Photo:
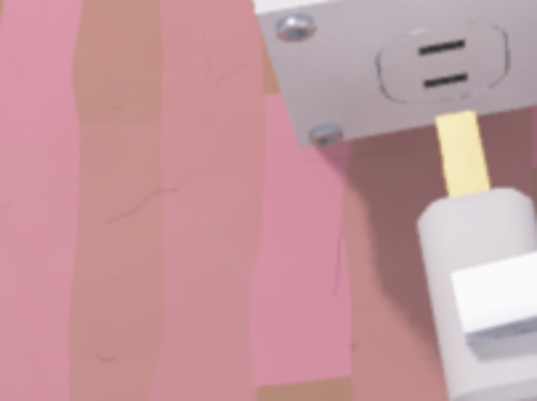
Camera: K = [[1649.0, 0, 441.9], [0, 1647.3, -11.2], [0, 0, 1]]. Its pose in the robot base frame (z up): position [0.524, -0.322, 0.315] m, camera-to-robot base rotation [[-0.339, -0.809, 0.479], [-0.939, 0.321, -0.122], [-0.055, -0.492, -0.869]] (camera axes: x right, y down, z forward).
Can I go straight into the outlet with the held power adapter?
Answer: Yes. It's lined up and straight, so guide it straight in.
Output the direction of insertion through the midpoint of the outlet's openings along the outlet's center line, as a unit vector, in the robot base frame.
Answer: [0.99, -0.17, 0.00]
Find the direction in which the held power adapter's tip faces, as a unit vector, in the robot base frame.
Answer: [0.99, -0.17, 0.00]
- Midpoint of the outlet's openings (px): (443, 64)
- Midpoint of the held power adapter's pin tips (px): (456, 129)
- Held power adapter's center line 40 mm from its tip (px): (501, 356)
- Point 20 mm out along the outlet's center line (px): (464, 168)
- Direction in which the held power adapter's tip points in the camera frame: [-0.17, -0.85, 0.49]
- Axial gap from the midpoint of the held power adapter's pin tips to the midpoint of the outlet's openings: 12.7 mm
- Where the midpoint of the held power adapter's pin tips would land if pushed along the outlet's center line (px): (443, 64)
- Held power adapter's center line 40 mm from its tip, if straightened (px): (501, 356)
